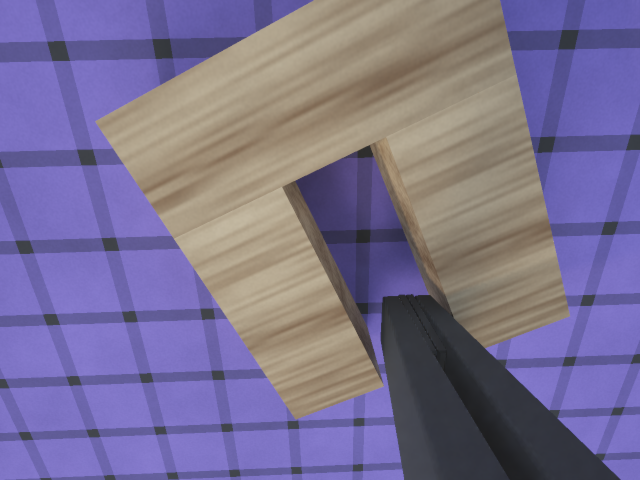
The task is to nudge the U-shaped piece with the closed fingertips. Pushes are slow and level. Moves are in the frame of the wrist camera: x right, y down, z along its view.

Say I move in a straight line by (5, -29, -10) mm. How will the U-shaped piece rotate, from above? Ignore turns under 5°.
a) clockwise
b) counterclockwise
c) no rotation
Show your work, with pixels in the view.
The push goes from (403, 315) to (432, 221).
In the view, it goes mostly up.
The center of mass is at (350, 203).
The push's line passes right of the center of mass.
Pushing up, right of the center of mass, turns it counterclockwise.
Answer: b
